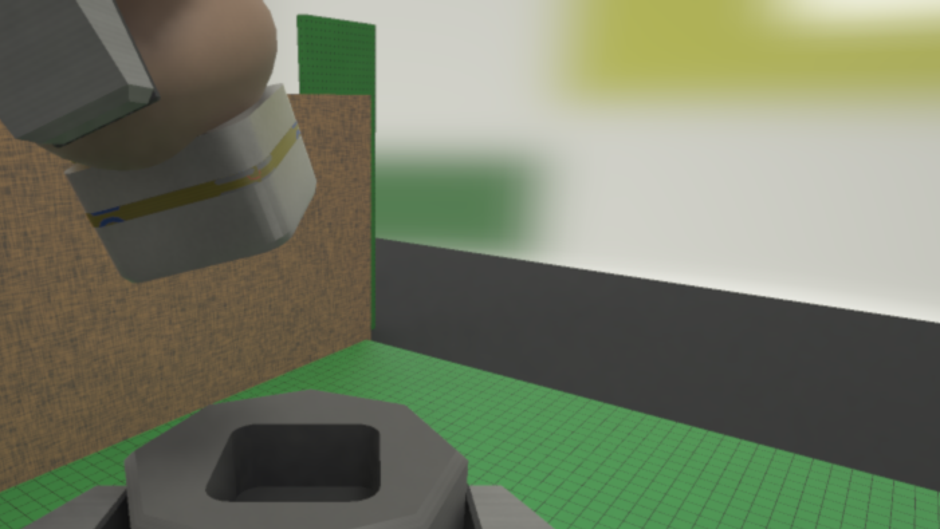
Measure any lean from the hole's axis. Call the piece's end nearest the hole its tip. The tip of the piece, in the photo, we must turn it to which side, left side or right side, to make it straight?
left

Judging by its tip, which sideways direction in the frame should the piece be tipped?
Left

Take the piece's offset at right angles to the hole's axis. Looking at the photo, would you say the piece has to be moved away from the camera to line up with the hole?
No

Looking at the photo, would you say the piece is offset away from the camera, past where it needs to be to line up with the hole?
Yes

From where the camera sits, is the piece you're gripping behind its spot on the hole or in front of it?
Behind

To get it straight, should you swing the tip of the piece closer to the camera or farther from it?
closer

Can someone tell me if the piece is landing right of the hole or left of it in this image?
It's landing left of it.
